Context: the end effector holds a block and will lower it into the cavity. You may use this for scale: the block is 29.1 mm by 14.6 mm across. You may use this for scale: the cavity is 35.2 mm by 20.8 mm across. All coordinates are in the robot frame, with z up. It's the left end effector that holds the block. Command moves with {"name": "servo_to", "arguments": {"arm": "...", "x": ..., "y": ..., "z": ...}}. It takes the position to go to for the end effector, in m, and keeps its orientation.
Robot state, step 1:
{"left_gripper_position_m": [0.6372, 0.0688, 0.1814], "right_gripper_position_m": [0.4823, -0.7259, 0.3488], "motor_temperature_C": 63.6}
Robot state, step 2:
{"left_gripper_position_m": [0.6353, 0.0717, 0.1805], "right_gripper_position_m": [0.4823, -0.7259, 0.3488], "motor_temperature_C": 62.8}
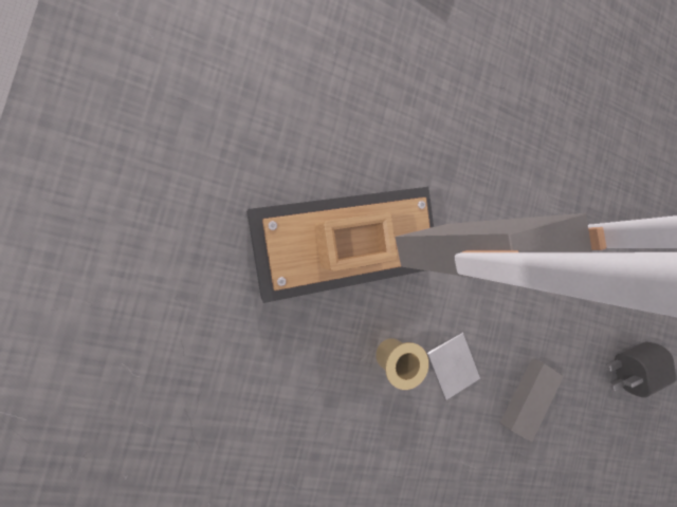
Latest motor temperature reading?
62.8 C
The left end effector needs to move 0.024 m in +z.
{"name": "servo_to", "arguments": {"arm": "left", "x": 0.6353, "y": 0.0717, "z": 0.2045}}
